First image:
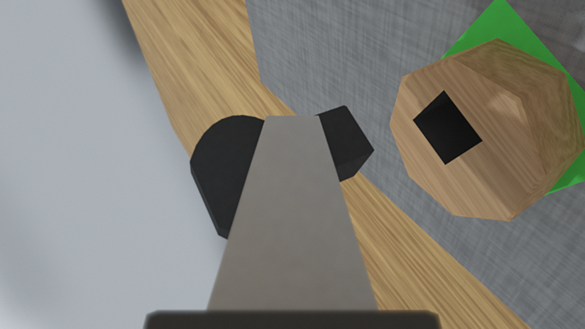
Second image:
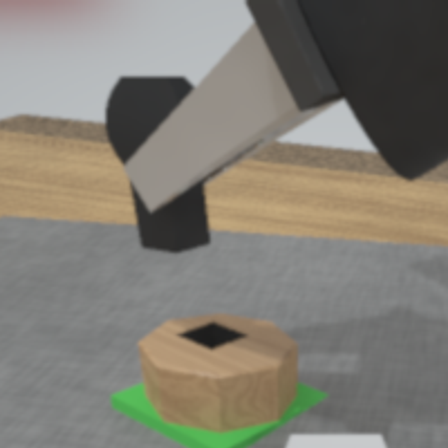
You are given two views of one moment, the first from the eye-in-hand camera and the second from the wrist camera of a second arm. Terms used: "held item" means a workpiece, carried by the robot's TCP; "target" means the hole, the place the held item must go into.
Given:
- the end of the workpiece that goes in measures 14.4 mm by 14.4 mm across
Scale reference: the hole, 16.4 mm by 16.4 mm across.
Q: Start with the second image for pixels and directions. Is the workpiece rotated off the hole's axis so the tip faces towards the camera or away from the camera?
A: towards
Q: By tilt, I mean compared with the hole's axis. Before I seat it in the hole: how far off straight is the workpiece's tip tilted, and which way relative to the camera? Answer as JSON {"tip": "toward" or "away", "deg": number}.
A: {"tip": "toward", "deg": 4}
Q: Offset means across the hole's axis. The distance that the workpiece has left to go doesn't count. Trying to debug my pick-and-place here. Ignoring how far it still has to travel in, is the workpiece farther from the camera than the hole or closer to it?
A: Farther
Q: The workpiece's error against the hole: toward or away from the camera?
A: Away
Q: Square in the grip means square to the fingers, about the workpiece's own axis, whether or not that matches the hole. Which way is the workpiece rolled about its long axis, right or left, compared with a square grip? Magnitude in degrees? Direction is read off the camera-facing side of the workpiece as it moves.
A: 20° left
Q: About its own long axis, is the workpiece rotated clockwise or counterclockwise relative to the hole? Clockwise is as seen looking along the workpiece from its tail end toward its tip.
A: counterclockwise
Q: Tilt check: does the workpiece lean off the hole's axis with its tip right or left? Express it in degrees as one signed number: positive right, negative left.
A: 3
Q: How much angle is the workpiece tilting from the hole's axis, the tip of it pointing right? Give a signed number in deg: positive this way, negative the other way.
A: 3
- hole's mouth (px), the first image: (444, 129)
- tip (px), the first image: (351, 141)
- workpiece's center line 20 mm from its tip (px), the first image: (285, 166)
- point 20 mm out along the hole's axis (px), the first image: (391, 158)
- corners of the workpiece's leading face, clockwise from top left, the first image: (346, 106), (374, 150), (356, 173), (331, 133)
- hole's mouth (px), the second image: (212, 335)
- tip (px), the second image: (176, 246)
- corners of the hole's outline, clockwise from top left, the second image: (175, 334), (213, 321), (249, 335), (211, 350)
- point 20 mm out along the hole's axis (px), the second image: (208, 269)
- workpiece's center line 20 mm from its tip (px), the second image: (165, 169)
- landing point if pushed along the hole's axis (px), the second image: (184, 329)
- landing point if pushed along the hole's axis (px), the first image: (418, 107)
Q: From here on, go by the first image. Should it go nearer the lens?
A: Yes
